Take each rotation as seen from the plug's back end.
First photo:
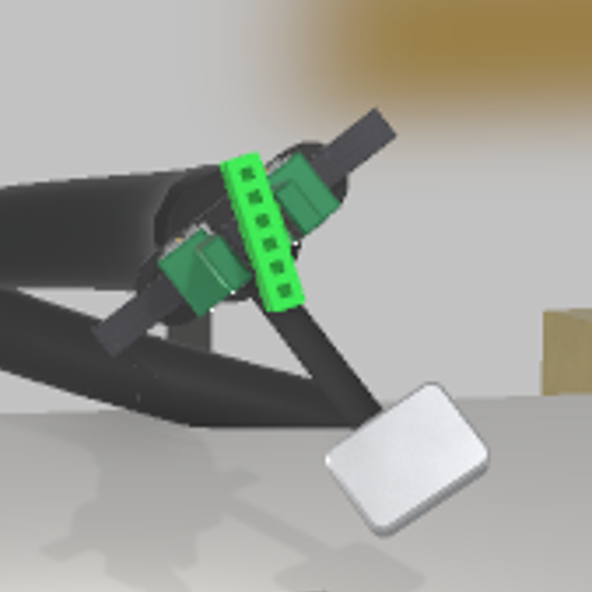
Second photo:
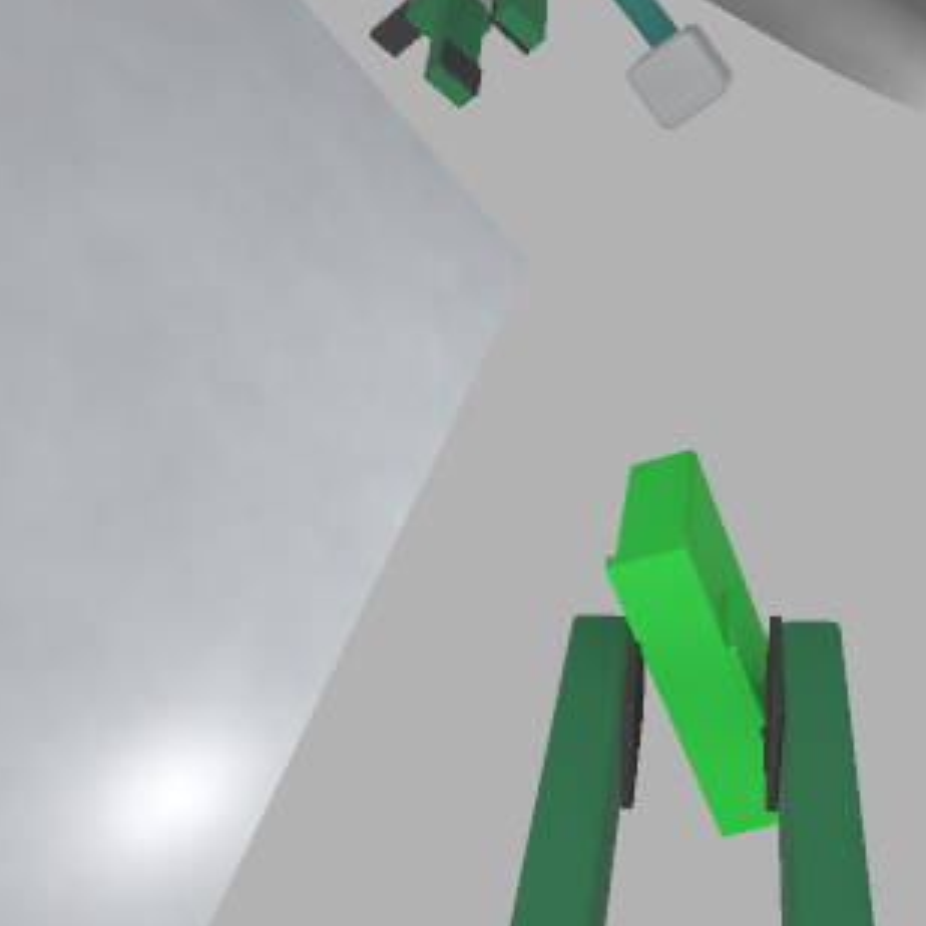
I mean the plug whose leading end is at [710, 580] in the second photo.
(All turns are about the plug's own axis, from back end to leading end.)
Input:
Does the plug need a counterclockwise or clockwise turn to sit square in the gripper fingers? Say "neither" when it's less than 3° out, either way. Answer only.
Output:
clockwise
